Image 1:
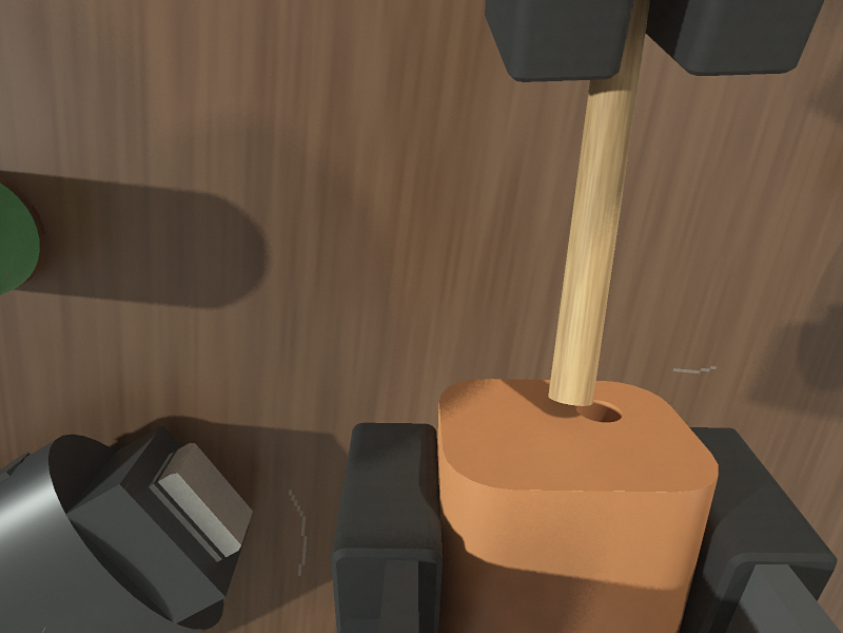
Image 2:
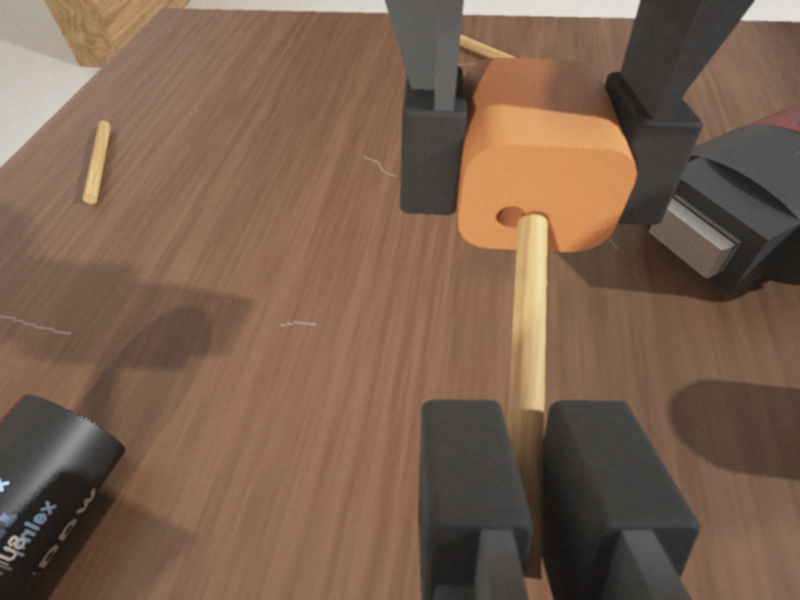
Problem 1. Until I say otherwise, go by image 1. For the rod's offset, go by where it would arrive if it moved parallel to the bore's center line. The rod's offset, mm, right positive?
-3.0 mm

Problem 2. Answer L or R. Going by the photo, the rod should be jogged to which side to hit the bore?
R

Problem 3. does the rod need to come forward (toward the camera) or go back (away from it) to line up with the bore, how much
back, 1.3 mm

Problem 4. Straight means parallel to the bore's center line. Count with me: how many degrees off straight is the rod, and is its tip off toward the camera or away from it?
14 degrees, toward the camera.

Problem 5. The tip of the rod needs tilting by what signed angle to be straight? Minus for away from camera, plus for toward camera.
-14°
